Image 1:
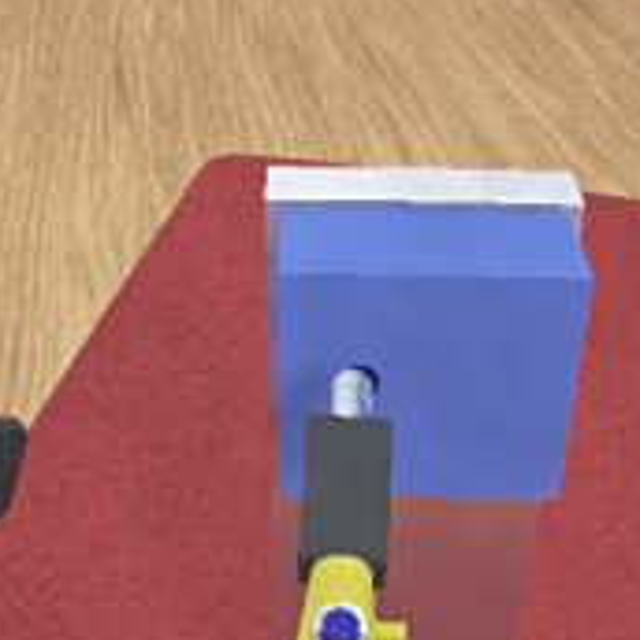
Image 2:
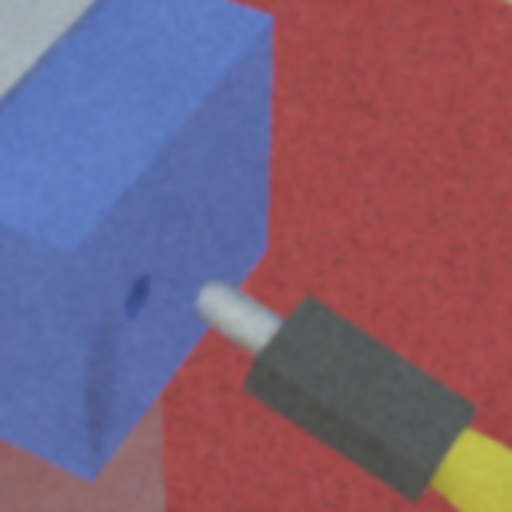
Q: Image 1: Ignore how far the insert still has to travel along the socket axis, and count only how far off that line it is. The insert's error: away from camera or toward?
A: Toward the camera.
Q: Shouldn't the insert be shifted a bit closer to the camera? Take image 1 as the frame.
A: No
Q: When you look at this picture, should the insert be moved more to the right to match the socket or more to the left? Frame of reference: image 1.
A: right
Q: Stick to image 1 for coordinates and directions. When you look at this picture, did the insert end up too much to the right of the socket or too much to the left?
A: left
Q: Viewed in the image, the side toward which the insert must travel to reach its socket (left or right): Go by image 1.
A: Right
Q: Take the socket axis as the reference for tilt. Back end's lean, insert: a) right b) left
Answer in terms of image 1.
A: b
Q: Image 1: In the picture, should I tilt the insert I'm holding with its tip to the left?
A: Yes
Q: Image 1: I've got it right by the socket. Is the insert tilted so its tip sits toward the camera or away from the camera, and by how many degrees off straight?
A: Tip toward the camera, 12°
